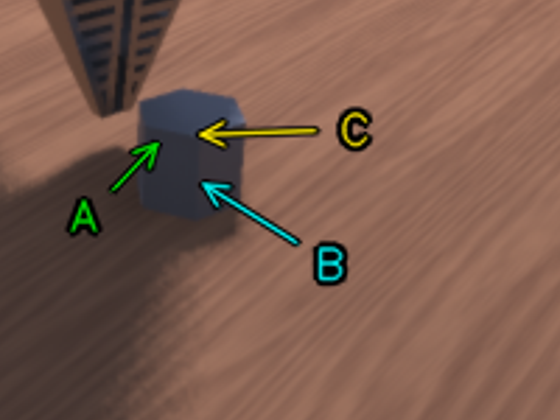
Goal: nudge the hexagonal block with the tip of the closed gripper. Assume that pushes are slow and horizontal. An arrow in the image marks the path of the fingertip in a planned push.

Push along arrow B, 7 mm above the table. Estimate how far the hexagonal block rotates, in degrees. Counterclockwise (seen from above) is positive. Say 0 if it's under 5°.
0

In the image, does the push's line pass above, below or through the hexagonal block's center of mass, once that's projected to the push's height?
Through it

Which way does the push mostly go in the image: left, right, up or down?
left

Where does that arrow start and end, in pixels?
From [296, 242] to [204, 184]
